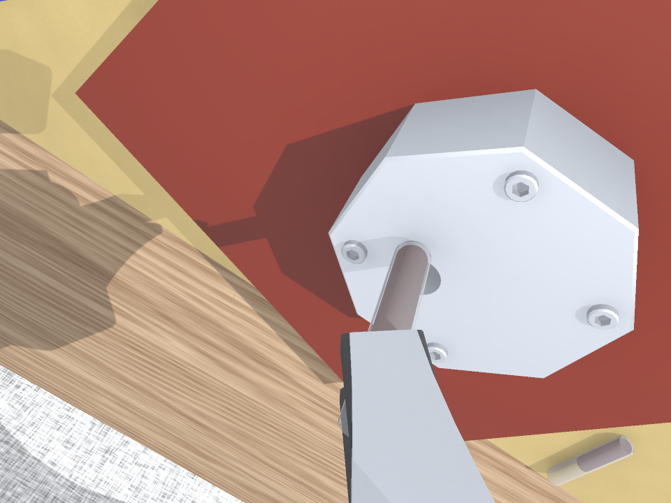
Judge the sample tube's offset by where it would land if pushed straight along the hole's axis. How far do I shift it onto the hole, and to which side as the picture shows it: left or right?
2.7 mm to the right

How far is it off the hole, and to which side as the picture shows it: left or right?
2.7 mm to the left

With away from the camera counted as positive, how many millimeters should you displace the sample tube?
9.4 mm

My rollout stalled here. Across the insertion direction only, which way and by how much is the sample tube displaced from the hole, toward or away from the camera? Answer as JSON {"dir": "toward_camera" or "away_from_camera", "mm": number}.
{"dir": "toward_camera", "mm": 9.4}

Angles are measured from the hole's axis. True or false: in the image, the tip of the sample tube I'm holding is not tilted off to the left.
False

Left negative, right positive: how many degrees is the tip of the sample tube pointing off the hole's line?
-3°

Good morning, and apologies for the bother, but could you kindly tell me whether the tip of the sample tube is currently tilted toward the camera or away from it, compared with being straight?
Away

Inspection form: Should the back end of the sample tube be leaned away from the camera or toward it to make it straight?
The back end should be leaned 5° away from the camera.
